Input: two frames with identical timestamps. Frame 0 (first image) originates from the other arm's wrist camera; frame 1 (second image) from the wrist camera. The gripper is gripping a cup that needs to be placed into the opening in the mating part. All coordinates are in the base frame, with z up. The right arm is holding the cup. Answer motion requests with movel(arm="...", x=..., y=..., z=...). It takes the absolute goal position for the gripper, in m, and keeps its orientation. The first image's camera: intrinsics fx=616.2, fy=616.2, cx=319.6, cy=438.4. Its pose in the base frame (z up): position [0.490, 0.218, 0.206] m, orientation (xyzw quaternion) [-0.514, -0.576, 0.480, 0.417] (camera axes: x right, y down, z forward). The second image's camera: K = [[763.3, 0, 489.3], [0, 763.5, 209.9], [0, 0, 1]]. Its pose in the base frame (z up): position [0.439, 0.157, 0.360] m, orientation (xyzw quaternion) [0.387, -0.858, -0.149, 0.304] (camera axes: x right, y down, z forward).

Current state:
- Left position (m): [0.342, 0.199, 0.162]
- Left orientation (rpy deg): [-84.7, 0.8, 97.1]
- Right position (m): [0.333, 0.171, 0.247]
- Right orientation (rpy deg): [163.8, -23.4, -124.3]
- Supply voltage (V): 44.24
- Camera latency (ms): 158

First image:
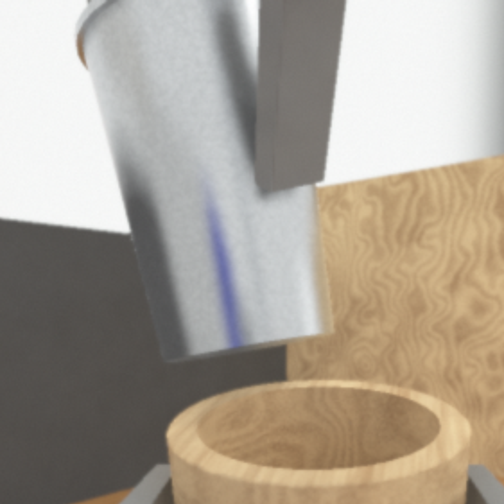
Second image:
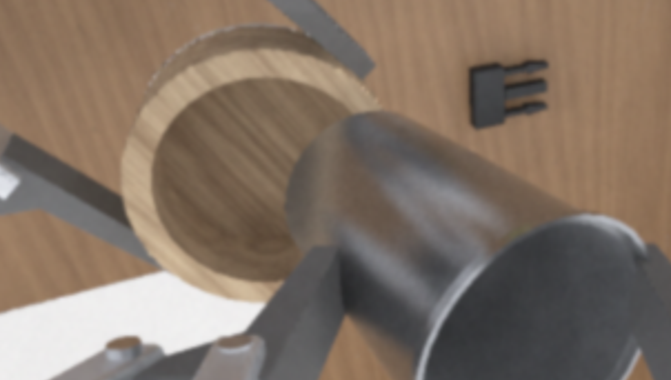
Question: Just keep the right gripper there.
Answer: movel(arm="right", x=0.333, y=0.171, z=0.247)
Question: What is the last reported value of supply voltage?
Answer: 44.24 V
